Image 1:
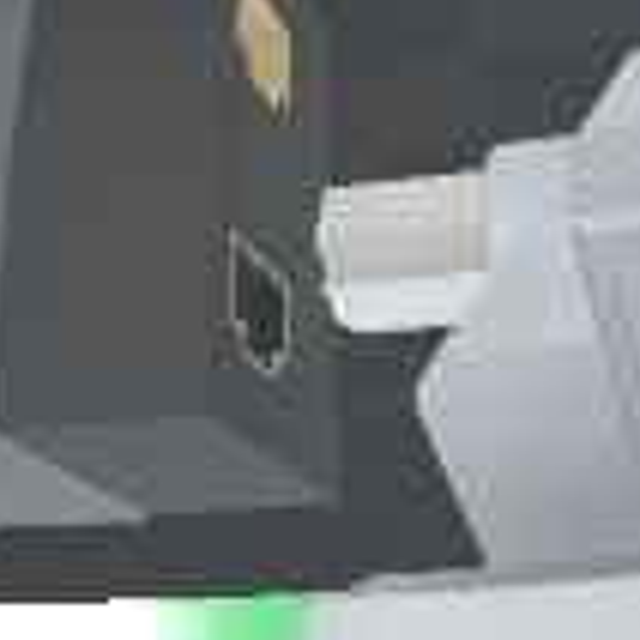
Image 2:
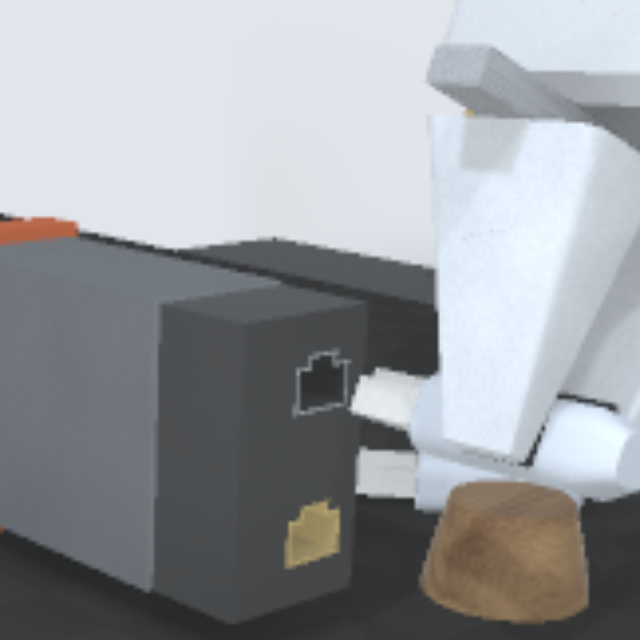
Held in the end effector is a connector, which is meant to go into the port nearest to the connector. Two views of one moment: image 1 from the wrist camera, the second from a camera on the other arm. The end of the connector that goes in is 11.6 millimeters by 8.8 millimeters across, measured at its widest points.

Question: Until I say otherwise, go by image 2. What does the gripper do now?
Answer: Turn the connector 23 degrees anticlockwise, as seen from its tail end. Move the connector 0.0040 m nearer to the camera. Then push it straight in.
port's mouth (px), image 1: [259, 301]
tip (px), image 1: [338, 262]
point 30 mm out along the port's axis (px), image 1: [579, 256]
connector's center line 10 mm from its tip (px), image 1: [447, 251]
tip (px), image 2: [374, 400]
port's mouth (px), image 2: [321, 387]
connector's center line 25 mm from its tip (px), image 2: [487, 427]
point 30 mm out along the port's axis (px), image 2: [455, 423]
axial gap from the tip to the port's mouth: 0.0092 m
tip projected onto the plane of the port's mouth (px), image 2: [336, 390]
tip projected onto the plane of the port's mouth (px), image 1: [243, 274]
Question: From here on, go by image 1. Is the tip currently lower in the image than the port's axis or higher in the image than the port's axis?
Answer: higher
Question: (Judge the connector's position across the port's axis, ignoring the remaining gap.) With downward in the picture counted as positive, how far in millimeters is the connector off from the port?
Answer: -2.6 mm
